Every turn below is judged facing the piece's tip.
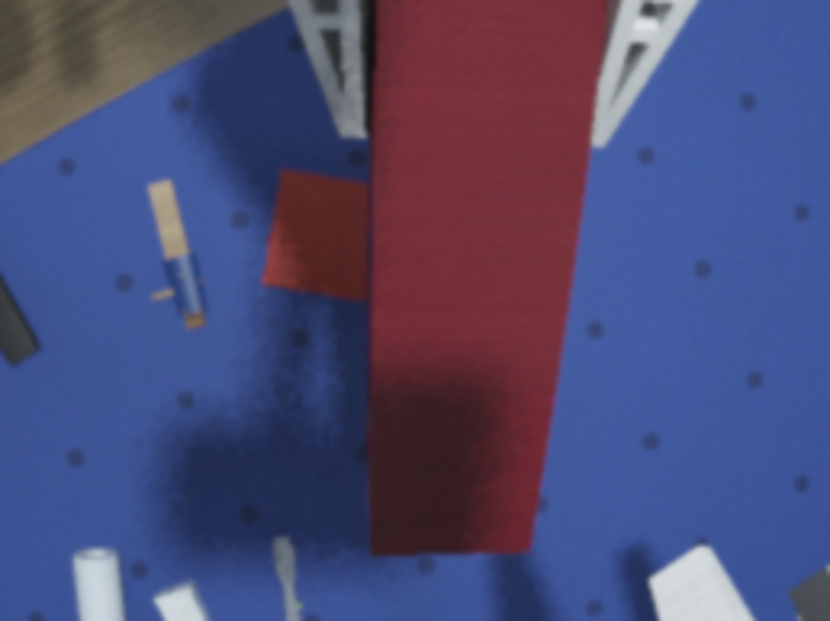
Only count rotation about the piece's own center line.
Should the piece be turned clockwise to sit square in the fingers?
no

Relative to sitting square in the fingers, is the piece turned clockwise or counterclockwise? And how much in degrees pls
4° clockwise
